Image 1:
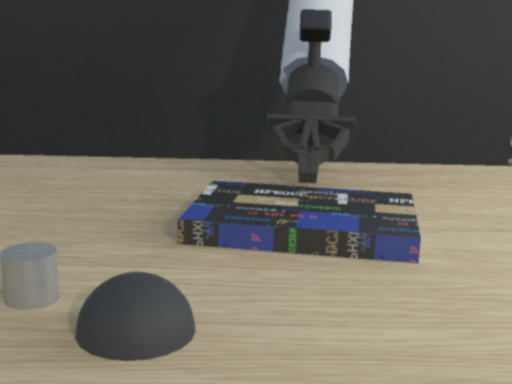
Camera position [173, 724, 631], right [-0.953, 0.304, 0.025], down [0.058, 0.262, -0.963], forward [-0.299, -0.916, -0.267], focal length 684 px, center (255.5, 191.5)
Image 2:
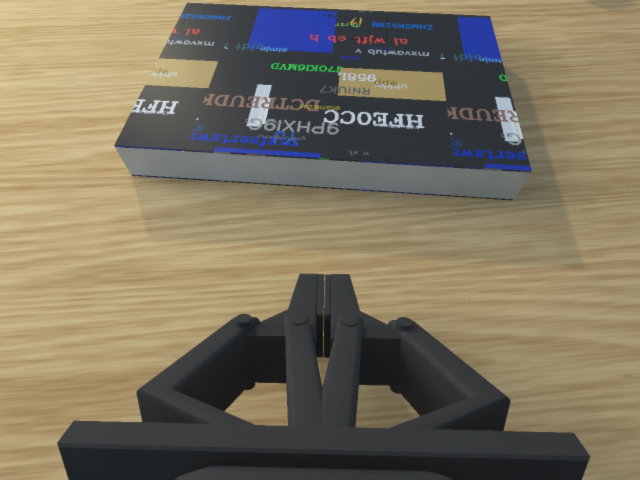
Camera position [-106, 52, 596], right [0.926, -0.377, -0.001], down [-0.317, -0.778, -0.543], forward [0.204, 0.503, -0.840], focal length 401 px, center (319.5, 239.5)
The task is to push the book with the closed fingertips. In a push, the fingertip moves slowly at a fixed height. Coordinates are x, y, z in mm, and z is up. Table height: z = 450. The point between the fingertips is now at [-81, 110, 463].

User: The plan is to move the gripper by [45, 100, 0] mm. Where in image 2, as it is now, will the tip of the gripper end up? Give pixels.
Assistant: [330, 98]

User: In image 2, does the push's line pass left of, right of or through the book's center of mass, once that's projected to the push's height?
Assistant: Through it

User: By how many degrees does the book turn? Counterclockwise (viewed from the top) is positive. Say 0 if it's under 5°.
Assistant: 0
